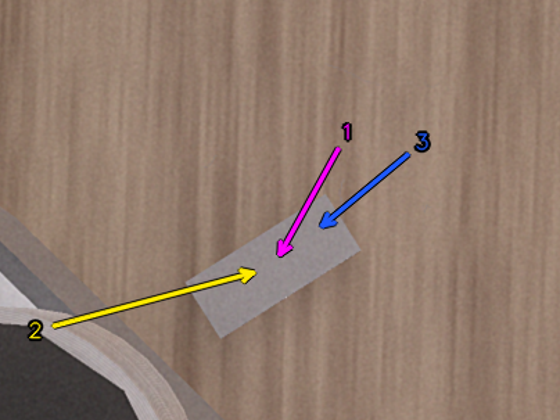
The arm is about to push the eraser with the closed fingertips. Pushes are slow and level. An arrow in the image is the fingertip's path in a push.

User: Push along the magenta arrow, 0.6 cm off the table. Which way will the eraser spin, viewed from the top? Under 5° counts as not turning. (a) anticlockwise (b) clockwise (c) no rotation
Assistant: b
